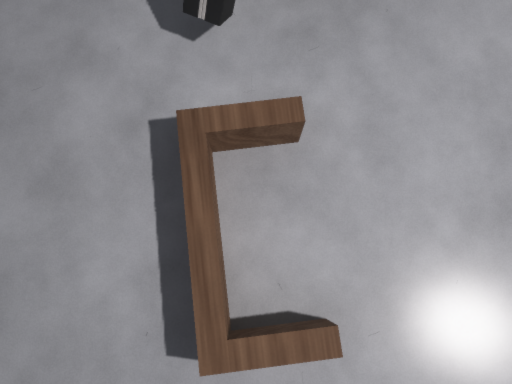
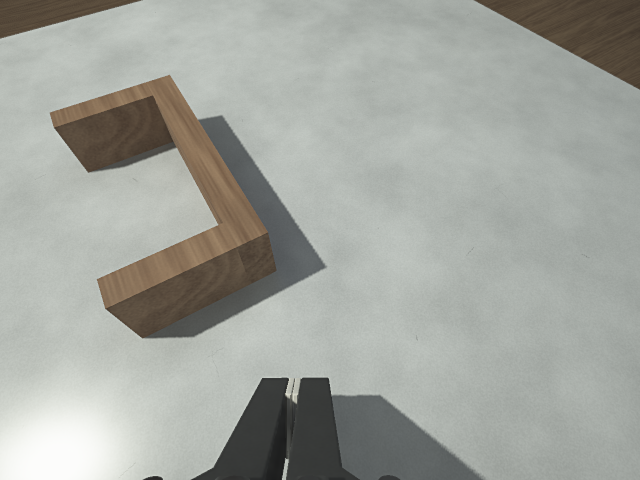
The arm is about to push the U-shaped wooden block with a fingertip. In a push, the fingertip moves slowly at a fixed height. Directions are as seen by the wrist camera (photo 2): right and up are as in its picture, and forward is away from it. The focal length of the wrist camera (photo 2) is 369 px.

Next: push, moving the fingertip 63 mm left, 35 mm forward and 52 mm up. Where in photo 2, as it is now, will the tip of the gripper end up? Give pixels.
[160, 256]

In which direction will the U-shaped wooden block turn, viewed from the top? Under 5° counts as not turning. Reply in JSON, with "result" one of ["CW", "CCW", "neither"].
{"result": "CW"}

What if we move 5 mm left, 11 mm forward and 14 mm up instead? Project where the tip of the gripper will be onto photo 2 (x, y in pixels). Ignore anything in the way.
[284, 357]

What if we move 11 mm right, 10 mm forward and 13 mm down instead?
[327, 429]

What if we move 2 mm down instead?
[295, 413]

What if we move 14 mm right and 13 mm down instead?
[334, 443]
